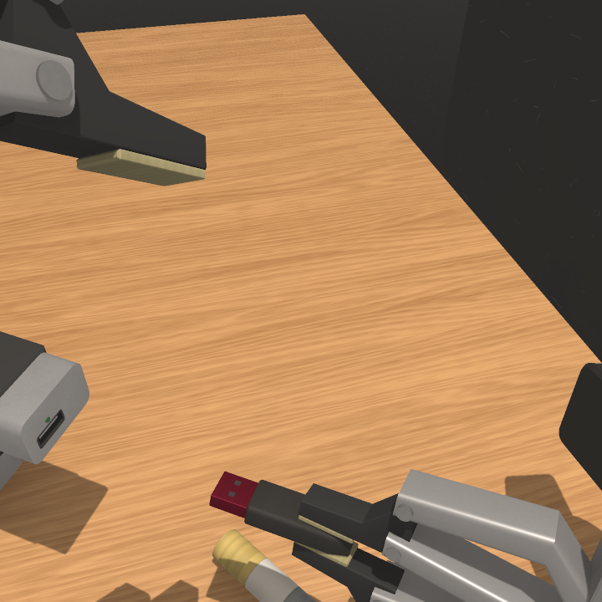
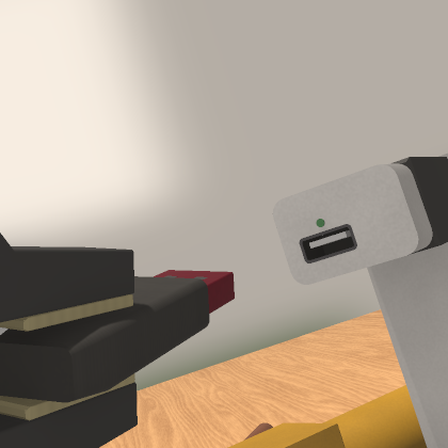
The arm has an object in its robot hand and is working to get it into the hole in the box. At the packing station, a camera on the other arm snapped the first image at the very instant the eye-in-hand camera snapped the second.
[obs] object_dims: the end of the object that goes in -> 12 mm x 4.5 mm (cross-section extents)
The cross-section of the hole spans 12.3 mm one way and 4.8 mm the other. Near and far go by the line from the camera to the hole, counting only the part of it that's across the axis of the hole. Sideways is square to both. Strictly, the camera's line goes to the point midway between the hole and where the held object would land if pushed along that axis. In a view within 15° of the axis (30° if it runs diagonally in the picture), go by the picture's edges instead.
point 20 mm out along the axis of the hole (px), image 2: [295, 253]
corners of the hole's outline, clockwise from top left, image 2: [301, 241], [348, 226], [354, 246], [307, 261]

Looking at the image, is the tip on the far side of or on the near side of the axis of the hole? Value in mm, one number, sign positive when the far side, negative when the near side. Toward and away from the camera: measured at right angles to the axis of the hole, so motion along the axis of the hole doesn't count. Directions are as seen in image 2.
-0.6
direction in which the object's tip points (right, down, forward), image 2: [0.38, -0.07, 0.92]
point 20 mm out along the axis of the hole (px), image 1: [101, 447]
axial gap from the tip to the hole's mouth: 62.0 mm
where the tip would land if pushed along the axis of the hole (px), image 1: [52, 428]
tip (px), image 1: [216, 487]

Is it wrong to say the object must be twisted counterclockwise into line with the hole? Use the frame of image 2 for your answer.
No

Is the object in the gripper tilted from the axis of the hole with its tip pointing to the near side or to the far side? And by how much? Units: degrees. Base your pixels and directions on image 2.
far side, 3 deg
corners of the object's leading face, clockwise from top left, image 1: [224, 470], [222, 480], [208, 506], [210, 495]

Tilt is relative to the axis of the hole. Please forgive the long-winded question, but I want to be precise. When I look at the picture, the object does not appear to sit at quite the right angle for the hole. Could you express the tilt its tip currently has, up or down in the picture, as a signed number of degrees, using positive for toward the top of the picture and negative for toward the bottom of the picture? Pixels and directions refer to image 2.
+5°
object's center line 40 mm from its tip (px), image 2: [56, 357]
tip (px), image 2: [201, 284]
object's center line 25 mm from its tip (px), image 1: [291, 514]
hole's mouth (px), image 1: [51, 428]
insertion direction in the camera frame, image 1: [-0.94, -0.25, 0.25]
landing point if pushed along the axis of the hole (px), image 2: [330, 245]
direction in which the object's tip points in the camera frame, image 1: [-0.95, -0.28, 0.16]
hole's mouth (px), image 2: [327, 244]
